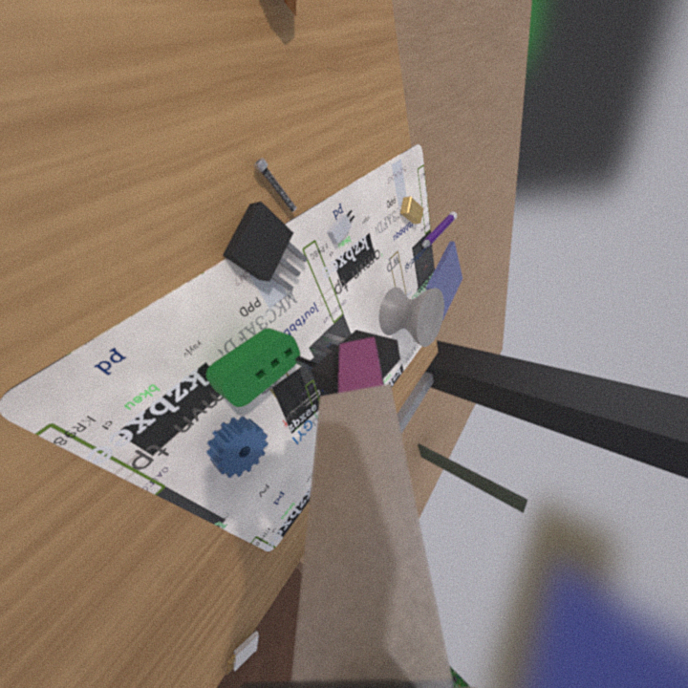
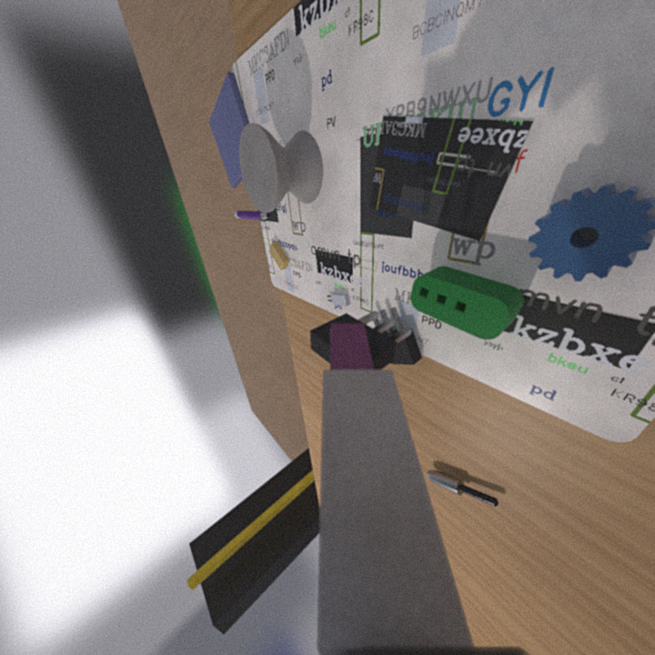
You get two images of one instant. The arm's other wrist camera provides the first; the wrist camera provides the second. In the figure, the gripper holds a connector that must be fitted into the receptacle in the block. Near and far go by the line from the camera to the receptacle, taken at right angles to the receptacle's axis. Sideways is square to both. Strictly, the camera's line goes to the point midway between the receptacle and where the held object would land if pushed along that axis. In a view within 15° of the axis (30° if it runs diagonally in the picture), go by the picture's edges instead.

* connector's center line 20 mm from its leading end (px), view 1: (335, 356)

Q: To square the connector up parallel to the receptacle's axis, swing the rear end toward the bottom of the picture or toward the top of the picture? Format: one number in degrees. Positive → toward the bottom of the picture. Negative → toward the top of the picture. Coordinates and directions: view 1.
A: 0
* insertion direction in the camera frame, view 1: [-0.73, -0.23, 0.64]

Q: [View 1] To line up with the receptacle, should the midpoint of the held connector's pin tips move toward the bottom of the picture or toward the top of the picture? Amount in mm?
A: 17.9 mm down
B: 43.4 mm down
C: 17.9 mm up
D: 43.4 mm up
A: A
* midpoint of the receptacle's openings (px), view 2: (441, 299)

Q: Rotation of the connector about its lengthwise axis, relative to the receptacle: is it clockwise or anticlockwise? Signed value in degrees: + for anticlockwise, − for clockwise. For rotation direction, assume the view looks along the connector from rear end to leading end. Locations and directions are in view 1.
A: 0

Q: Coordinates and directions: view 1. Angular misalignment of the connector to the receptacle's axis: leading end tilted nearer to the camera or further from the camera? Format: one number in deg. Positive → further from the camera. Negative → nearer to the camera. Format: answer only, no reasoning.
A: 0
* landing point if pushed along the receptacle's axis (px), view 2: (417, 306)
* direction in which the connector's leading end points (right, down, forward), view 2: [0.76, -0.38, 0.54]
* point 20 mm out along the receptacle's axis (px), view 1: (294, 372)
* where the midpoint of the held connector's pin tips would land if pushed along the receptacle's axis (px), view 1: (285, 338)
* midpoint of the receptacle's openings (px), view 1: (275, 363)
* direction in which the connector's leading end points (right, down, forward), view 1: [-0.73, -0.23, 0.64]
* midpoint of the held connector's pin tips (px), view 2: (391, 321)
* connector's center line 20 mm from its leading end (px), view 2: (370, 334)
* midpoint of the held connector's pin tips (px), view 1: (312, 347)
